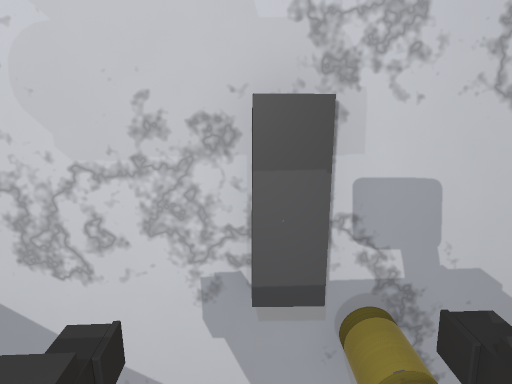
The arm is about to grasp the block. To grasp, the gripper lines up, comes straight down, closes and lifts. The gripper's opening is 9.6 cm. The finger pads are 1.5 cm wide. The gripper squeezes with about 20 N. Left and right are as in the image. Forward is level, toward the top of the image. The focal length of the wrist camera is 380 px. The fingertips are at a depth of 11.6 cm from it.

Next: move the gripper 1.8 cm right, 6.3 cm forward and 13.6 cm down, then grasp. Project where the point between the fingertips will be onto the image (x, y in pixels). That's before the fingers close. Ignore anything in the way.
(290, 113)

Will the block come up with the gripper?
Yes.

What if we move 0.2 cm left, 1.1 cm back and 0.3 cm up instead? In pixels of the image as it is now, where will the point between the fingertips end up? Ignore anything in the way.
(274, 372)

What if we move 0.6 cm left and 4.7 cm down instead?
(256, 270)

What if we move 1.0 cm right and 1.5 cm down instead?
(306, 309)

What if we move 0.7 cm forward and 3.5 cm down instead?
(273, 265)

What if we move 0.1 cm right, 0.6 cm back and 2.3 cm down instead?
(279, 312)

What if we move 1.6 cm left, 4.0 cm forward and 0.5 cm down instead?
(229, 206)

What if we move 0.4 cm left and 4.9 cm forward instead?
(270, 177)

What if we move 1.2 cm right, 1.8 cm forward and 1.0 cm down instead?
(317, 268)
